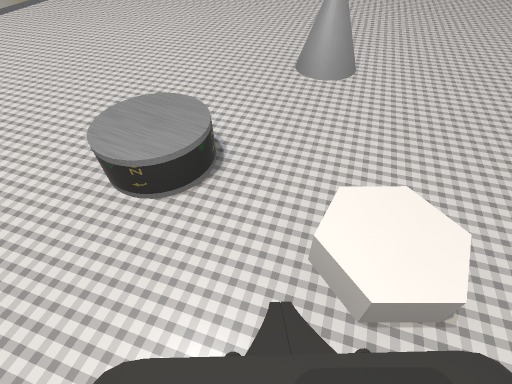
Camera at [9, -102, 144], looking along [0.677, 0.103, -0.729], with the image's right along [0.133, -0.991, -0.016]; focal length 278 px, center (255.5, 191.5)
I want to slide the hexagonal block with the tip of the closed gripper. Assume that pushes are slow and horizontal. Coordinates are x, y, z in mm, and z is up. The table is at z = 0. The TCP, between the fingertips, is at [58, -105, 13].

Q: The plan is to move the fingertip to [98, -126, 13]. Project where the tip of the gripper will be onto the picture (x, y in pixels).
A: [324, 241]

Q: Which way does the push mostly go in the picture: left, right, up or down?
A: up

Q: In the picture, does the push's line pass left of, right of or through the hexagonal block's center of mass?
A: Left of it

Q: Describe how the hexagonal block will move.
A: It slides, and turns clockwise by about 15° (seen from above).

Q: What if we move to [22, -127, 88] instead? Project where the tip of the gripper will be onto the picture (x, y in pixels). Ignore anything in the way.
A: [416, 374]

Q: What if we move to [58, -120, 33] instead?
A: [321, 295]

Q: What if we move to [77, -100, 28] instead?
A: [274, 255]

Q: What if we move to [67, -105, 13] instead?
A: [281, 290]
